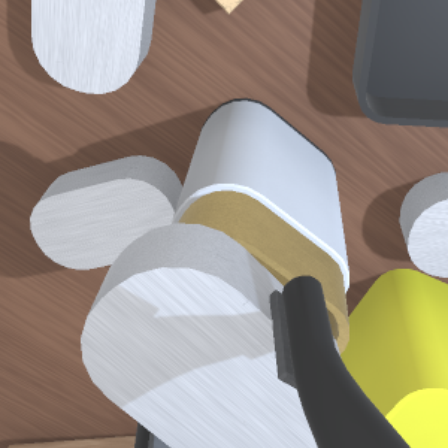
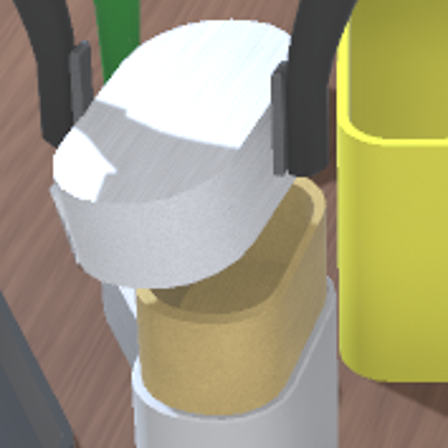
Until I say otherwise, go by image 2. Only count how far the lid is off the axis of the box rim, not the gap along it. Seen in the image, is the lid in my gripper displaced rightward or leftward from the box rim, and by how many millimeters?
Leftward, 6 mm

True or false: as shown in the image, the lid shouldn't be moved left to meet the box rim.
True

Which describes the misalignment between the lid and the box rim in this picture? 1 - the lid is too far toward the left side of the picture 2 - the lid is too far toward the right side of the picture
1

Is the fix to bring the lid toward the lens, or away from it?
Away from the lens, 9 mm.

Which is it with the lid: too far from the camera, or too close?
Too close to the camera, 9 mm.

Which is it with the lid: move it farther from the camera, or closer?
Move it farther from the camera, 9 mm.

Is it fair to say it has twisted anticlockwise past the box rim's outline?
No

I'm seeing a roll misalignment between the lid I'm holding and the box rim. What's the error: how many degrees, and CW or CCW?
6.8° CW

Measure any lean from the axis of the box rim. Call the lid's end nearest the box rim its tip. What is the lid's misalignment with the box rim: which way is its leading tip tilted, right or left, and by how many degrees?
Right, 9.4 degrees

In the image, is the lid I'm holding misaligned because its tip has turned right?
Yes

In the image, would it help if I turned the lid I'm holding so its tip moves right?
No

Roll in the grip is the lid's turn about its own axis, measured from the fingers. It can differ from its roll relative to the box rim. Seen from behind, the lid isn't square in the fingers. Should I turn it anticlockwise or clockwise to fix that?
anticlockwise
